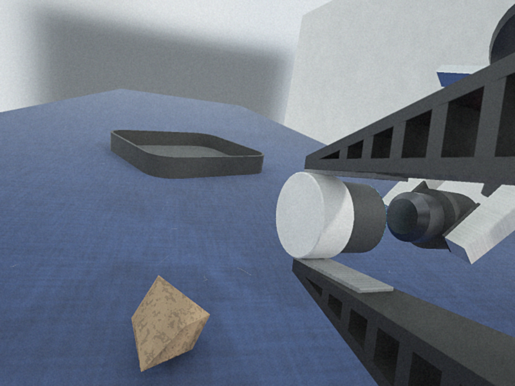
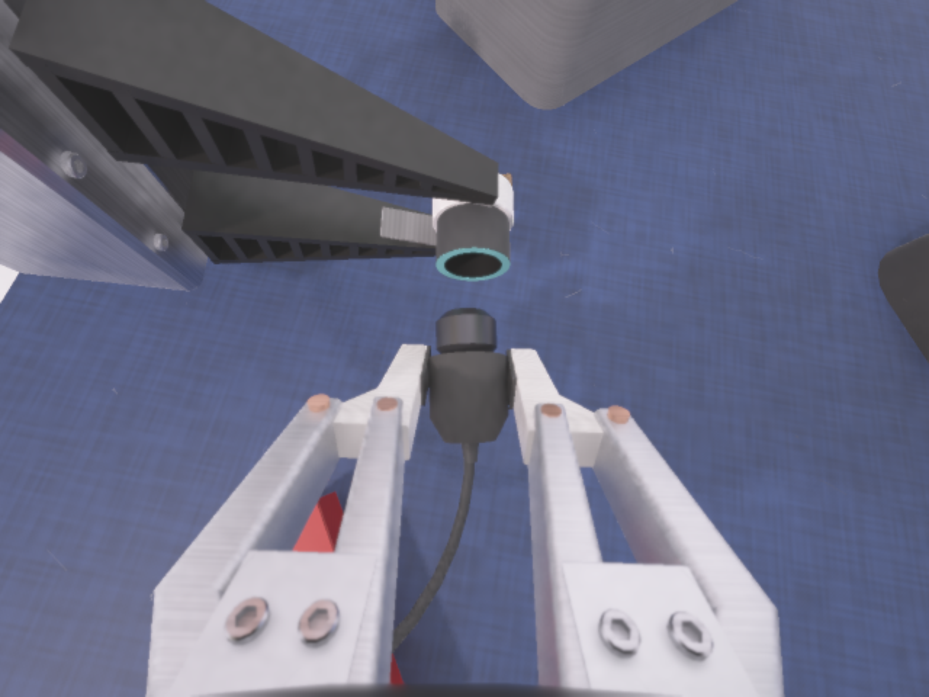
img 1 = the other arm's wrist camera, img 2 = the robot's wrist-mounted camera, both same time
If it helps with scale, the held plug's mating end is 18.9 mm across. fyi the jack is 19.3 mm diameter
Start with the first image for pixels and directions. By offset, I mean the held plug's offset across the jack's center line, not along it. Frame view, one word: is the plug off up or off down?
up
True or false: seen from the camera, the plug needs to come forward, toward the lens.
False
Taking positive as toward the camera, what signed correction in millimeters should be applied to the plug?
-3.3 mm
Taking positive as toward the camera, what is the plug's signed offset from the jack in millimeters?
+3.3 mm
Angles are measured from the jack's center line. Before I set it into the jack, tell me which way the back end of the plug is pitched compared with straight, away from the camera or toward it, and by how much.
Away from the camera by 3°
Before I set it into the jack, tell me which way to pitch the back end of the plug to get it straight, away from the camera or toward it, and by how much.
Toward the camera by 3°
